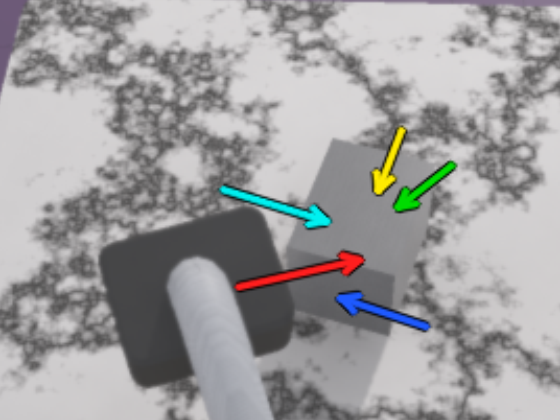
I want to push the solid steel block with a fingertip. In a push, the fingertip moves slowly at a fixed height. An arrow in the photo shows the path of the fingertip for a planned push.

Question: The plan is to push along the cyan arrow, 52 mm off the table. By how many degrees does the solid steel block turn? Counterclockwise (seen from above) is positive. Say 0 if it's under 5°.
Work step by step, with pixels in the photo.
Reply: The push goes from (223, 189) to (326, 221).
In the photo, it goes mostly right.
The center of mass is at (360, 236). Projected to the push's height, it's at (362, 209).
The push's line passes below the center of mass.
Pushing right, below the center of mass, turns it counterclockwise.
Answer: 30
